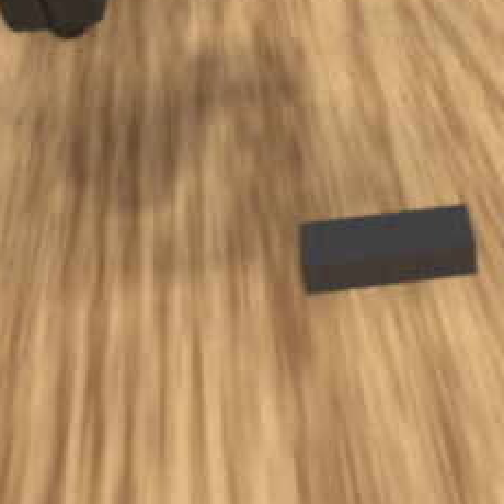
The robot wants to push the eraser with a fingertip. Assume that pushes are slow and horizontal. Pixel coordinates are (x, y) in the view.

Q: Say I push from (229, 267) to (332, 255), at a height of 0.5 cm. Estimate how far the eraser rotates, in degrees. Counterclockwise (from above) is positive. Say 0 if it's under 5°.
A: 0
